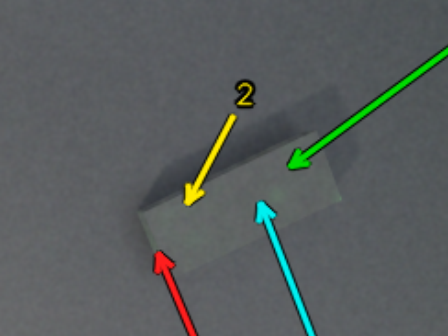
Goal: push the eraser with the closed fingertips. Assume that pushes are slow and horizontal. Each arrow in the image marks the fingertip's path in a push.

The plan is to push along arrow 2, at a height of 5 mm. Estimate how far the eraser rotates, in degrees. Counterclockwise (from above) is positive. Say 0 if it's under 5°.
9
